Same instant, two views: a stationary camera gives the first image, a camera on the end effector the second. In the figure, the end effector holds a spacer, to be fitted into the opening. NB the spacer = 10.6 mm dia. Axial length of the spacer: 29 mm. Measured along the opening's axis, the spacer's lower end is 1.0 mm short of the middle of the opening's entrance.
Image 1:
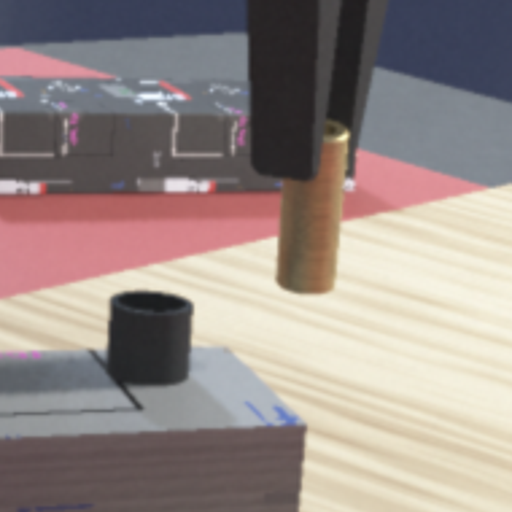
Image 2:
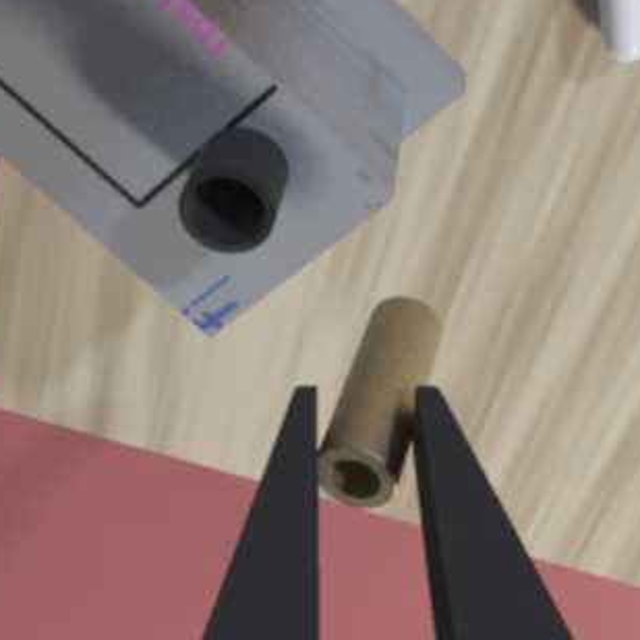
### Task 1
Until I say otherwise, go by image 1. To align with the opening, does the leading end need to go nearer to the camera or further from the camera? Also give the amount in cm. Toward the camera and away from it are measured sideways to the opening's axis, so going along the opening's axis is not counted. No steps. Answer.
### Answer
nearer, 1.64 cm
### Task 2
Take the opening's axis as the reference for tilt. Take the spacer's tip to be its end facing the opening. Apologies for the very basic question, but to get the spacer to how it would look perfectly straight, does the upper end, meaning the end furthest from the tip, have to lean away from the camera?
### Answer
Yes
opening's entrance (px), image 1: (152, 302)
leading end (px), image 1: (305, 282)
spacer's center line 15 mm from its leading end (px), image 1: (311, 203)
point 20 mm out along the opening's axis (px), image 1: (159, 184)
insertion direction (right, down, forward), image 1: [-0.12, 0.94, 0.31]
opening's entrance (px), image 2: (226, 212)
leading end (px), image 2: (406, 326)
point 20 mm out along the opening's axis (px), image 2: (193, 297)
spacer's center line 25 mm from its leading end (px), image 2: (362, 455)
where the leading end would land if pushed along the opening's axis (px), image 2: (406, 321)
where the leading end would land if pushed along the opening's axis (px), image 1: (305, 288)
